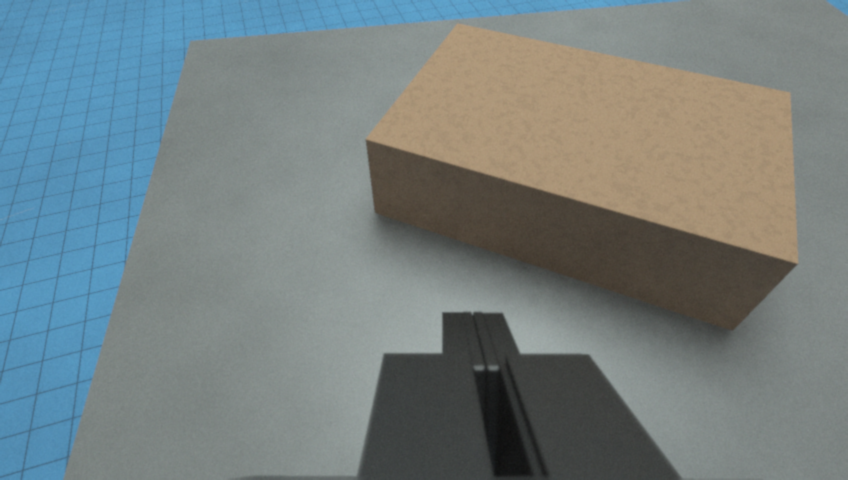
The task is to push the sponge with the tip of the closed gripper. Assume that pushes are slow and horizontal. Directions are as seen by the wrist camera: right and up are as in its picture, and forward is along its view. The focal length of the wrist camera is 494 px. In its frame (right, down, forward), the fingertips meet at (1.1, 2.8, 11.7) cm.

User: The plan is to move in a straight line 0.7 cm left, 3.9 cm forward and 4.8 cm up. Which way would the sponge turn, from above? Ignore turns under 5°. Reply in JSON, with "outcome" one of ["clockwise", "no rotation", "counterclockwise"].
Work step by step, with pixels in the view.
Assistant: The push goes from (471, 358) to (438, 178).
In the view, it goes mostly up.
The center of mass is at (575, 154). Projected to the push's height, it's at (571, 165).
The push's line passes left of the center of mass.
Pushing up, left of the center of mass, turns it clockwise.
Answer: {"outcome": "clockwise"}

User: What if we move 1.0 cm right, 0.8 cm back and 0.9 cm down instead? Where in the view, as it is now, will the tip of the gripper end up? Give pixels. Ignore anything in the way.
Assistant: (519, 407)

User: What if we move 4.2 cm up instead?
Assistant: (471, 181)
